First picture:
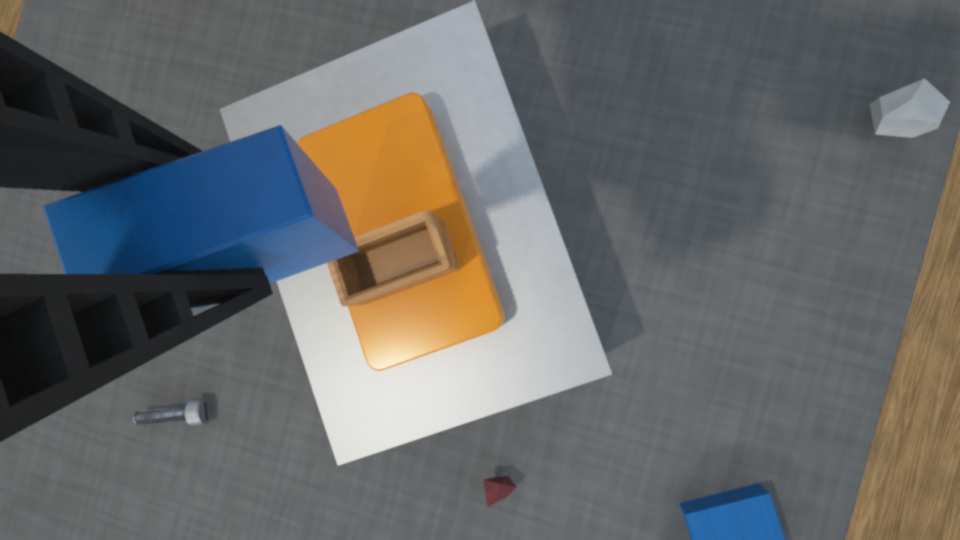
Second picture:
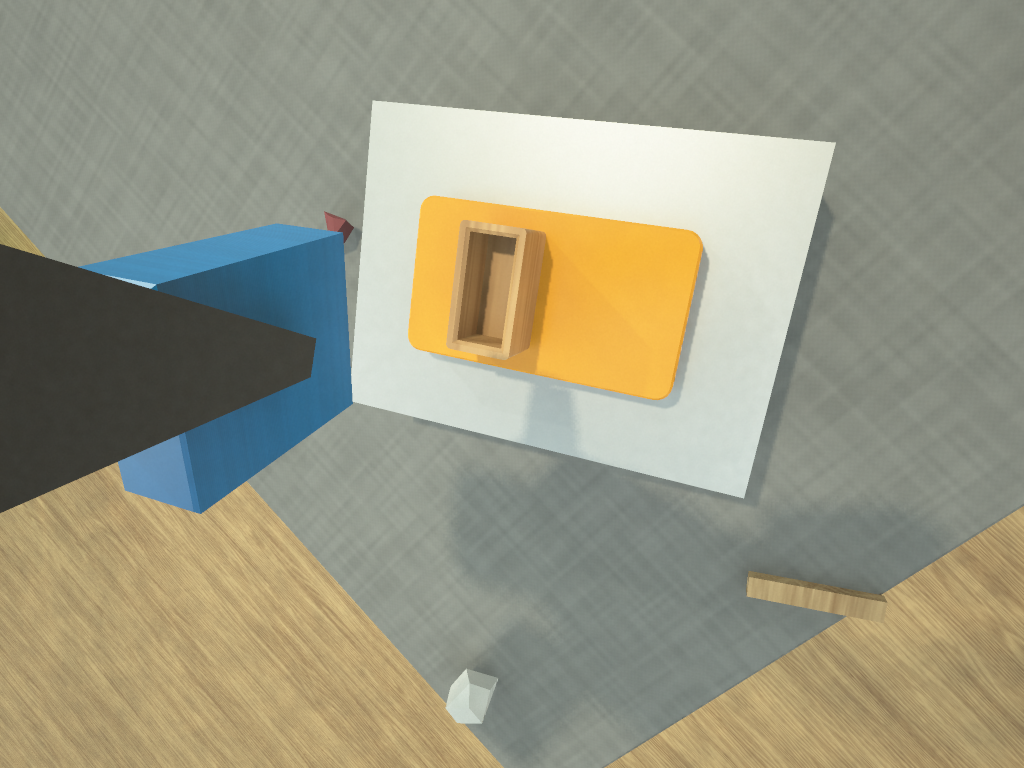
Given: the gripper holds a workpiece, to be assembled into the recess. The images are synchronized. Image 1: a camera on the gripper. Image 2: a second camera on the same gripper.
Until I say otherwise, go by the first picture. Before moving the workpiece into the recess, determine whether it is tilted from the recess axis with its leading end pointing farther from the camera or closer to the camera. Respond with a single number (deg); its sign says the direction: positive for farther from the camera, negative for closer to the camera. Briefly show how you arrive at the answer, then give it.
If it were straight, the workpiece would be seen about 28° from end-on
It's seen about 19° from end-on
Its back end leans 28 - 19 = 9° closer to the camera, so its leading end points farther from the camera
=> 9

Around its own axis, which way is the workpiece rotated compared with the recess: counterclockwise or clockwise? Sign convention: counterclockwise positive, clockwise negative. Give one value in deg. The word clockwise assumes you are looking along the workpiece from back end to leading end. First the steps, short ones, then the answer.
Across its leading end, its midline runs from (260, 219) to (281, 277)
Matched to the recess, that would run from (261, 219) to (280, 277)
So it's rolled about 1° counterclockwise
=> 1

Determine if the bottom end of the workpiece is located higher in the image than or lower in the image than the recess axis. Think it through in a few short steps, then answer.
Leading end at (270, 248), recess at (385, 258)
Gap along the axis ≈ 87.3 mm
Pushed straight in, it lands at (390, 263)
Its miss has a component of 3.7 px down in the image
Scale that way ≈ 2.73 px/mm
Offset = 3.7 / 2.73 = 1.4 mm
=> lower

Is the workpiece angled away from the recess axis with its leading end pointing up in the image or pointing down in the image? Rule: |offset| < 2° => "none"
down

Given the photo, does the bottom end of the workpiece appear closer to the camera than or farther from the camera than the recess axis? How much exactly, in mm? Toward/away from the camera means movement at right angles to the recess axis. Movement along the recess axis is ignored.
closer, 2.1 mm

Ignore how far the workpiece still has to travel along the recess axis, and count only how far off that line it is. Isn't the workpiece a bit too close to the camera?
Yes
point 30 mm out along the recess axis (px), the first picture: (356, 254)
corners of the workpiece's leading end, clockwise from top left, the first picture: (183, 246), (335, 192), (356, 249), (204, 305)
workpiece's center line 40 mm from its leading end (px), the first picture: (182, 212)
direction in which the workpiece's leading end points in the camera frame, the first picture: [-0.05, 0.09, 0.99]
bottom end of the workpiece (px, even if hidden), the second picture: (318, 316)
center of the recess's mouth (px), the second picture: (484, 290)
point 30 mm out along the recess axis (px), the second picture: (447, 296)
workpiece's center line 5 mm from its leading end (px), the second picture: (302, 324)
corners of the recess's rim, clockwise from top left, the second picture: (468, 231), (515, 238), (499, 349), (455, 340)
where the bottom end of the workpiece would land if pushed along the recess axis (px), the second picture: (478, 293)
